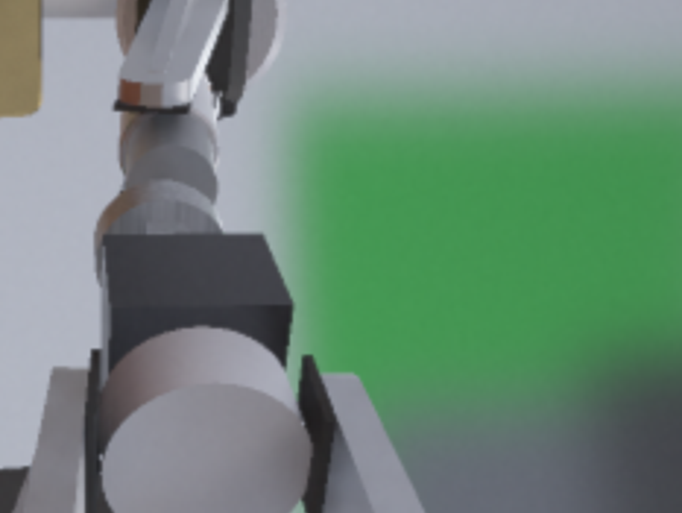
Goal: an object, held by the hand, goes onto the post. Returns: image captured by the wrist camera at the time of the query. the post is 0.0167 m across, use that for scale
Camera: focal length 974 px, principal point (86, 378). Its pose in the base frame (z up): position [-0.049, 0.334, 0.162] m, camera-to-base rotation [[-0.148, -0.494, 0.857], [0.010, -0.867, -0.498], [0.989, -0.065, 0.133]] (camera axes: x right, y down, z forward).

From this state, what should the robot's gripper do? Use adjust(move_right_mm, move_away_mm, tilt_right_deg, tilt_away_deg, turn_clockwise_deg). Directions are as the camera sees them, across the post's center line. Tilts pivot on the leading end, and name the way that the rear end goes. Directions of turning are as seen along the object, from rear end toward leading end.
adjust(2.7, 0.7, -5, 0, 0)

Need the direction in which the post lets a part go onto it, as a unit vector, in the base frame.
[0.98, 0.06, 0.20]

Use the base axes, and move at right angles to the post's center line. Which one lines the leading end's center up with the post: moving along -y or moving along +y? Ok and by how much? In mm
0.4 mm -y

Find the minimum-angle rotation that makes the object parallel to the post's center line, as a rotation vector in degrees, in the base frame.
[0, -5, 0]

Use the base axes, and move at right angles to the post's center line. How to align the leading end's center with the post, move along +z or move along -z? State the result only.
+z
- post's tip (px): (171, 190)
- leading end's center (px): (157, 240)
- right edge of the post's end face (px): (218, 187)
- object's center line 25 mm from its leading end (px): (174, 317)
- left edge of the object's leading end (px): (93, 246)
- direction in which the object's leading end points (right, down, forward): [-0.03, -0.54, 0.84]
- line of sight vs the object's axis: 26 degrees
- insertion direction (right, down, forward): [0.05, -0.54, 0.84]
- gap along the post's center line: 22.5 mm
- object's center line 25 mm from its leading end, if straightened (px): (160, 317)
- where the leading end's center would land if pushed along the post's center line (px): (156, 187)
